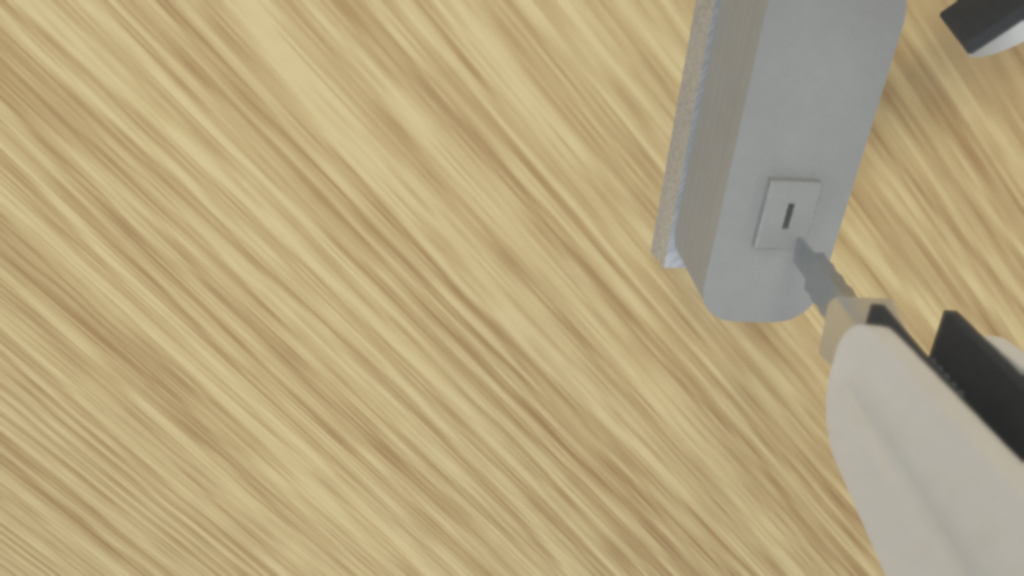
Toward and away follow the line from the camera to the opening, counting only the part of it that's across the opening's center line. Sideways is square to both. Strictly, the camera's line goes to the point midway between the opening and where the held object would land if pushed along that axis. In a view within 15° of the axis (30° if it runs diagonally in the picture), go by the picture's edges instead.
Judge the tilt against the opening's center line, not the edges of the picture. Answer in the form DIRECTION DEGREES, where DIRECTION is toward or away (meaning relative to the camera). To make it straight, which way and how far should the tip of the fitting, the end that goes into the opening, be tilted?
toward 10
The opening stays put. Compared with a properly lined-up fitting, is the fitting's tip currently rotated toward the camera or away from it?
The tip is rotated 10° away from the camera.
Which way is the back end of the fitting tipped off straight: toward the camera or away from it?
The back end is tipped toward the camera.
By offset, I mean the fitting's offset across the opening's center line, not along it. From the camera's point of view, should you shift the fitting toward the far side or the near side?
The near side
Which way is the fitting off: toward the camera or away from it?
Away from the camera, 7 mm.
